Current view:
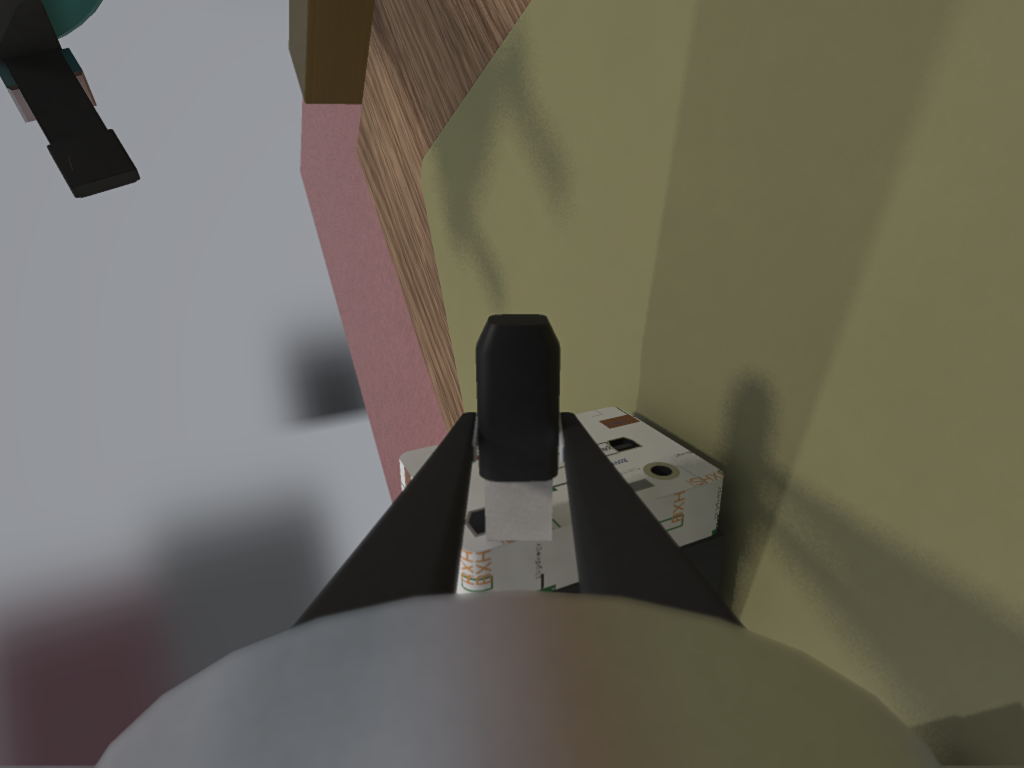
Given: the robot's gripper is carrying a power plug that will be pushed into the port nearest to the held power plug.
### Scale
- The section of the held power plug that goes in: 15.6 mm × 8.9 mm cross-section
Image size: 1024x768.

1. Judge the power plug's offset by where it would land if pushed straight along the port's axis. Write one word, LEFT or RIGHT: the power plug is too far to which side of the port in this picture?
RIGHT

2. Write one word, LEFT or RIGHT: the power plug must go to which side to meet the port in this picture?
LEFT

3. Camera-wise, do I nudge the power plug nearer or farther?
farther

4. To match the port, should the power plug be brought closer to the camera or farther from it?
Farther

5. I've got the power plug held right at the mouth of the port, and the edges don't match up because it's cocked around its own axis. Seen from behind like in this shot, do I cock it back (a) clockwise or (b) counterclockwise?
b

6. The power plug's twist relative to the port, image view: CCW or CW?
CW
